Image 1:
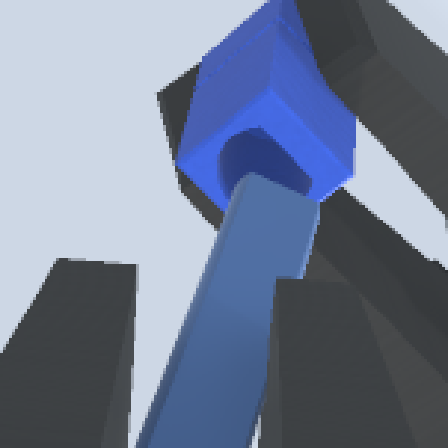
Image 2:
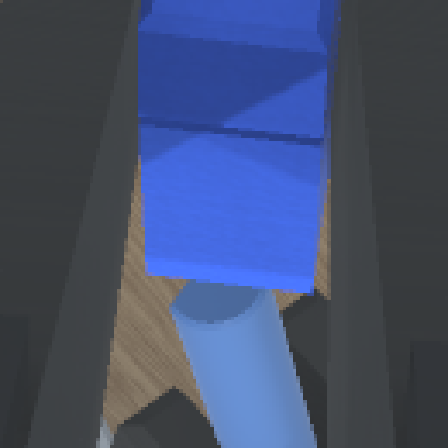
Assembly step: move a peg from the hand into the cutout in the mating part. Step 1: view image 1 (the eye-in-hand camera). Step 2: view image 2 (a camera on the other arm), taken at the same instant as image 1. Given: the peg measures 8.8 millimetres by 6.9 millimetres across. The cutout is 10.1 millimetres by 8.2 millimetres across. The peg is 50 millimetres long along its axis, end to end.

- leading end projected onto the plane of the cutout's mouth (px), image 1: (282, 163)
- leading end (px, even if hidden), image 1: (277, 204)

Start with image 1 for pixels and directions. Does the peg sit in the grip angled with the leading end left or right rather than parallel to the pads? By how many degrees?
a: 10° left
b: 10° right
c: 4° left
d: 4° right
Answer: b
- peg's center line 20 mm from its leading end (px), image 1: (235, 325)
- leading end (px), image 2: (216, 282)

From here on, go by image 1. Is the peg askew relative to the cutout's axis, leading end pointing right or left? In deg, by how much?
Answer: 7° right

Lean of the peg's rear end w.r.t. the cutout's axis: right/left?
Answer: left
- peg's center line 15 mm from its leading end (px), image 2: (245, 372)

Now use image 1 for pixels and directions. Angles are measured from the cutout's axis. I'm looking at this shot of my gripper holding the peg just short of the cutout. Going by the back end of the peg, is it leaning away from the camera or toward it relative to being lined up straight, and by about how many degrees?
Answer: Away from the camera, 8°

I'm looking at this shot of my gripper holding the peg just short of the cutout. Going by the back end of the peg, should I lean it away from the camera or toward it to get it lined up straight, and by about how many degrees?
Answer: Toward the camera, 8°
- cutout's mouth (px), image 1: (264, 171)
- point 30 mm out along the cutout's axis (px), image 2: (238, 398)
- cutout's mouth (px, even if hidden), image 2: (241, 217)
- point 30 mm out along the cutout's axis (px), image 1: (244, 317)

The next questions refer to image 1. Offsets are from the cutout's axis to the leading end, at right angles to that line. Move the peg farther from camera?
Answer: Yes

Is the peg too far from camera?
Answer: No

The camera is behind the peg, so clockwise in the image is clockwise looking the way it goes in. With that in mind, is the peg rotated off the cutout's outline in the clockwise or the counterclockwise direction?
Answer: It's rotated off in the counterclockwise direction.

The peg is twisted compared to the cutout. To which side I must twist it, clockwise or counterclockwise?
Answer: Clockwise
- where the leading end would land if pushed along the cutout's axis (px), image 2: (216, 219)

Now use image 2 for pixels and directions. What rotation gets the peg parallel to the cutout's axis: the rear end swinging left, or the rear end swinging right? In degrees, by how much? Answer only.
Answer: 10° left

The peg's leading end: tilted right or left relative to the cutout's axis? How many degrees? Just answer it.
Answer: 10° left
